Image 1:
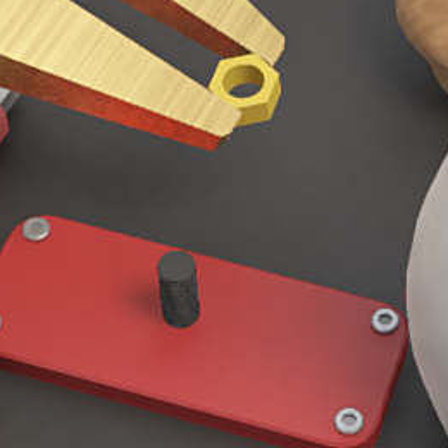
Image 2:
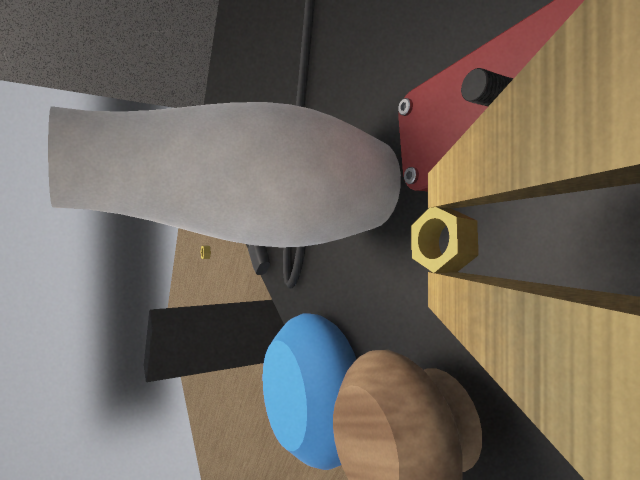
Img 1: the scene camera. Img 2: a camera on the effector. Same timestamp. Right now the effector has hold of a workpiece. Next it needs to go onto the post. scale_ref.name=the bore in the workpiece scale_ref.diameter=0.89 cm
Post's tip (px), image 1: (176, 265)
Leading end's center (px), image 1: (246, 99)
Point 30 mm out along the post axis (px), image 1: (166, 175)
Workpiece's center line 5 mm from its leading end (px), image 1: (244, 86)
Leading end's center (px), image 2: (454, 241)
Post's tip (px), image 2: (473, 84)
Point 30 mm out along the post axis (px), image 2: (374, 56)
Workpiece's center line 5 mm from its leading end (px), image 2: (438, 239)
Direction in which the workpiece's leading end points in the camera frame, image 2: [0.85, 0.09, 0.52]
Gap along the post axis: 9.5 mm
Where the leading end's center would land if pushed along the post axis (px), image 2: (482, 241)
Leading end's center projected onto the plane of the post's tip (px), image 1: (248, 128)
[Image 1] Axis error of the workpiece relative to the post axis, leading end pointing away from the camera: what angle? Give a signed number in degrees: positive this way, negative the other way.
4
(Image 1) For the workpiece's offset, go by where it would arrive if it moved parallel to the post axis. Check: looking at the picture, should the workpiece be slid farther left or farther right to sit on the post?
Farther left
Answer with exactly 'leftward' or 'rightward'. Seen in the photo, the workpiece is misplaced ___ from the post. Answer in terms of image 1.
rightward
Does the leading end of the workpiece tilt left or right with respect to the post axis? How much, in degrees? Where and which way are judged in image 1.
4° right
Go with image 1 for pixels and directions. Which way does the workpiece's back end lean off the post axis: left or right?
Left
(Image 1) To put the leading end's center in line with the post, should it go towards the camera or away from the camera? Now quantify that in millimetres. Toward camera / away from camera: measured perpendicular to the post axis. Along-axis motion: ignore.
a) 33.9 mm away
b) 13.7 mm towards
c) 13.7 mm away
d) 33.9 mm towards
d
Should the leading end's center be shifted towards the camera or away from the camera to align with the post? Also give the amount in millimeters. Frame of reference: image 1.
33.9 mm towards
